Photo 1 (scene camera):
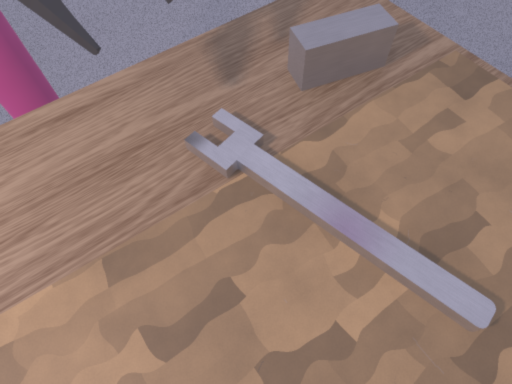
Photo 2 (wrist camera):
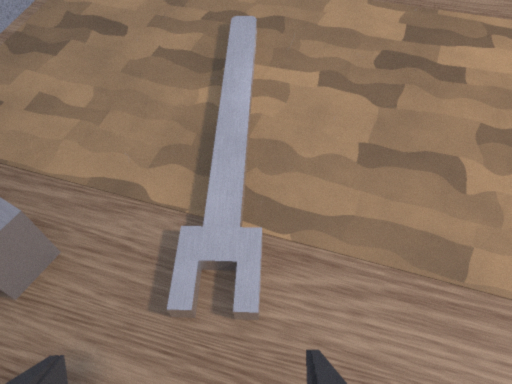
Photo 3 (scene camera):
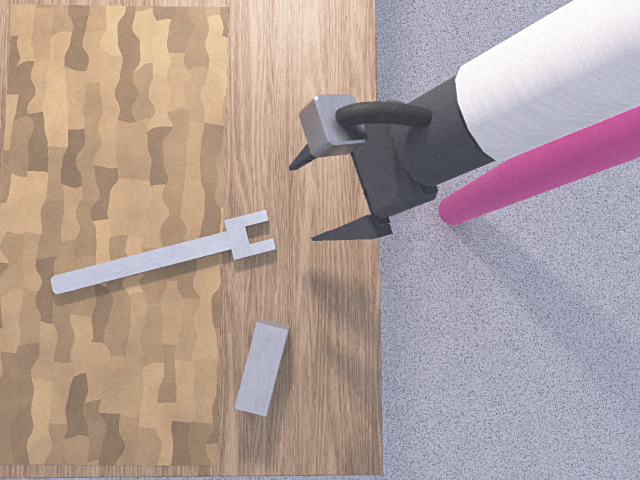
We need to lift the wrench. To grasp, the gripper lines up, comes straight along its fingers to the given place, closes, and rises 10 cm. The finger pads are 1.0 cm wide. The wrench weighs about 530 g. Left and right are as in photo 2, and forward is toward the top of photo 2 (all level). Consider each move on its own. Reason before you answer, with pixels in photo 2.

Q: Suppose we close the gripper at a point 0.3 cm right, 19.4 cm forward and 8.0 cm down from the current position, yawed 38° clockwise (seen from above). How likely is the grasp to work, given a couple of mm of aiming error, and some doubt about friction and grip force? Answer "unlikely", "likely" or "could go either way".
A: Open fingertips: (201, 78) and (276, 115)
Their height above the table: 0.9 cm
Way in: clear.
The fingers overlap it by 0.8 cm from their tips.
They meet a corner or a slope.
That's too steep for friction to hold.
Answer: unlikely

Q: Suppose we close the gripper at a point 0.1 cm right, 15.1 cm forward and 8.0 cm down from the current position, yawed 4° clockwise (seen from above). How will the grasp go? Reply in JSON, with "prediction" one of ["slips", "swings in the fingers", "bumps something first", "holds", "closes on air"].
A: Open fingertips: (181, 141) and (284, 143)
Their height above the table: 0.9 cm
Way in: clear.
The fingers overlap it by 0.9 cm from their tips.
Width at the pads: 2.0 cm
Once gripped, the pads press on it head-on.
Weight: about 530 g
Center of mass: (231, 145)
The pads can hold that.
Answer: {"prediction": "holds"}

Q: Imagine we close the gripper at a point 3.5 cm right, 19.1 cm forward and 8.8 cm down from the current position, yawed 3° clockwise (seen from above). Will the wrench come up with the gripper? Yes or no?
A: Open fingertips: (236, 106) and (330, 106)
Their height above the table: 0.1 cm
Way in: a finger hits the wrench at (232, 112).
Answer: No

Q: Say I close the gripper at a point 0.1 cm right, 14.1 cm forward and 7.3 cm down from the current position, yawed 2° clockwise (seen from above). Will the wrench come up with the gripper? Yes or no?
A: Open fingertips: (177, 148) and (284, 146)
Their height above the table: 1.6 cm
Way in: clear.
Between the pads: nothing. They close 0.1 cm to the side of it.
Answer: No
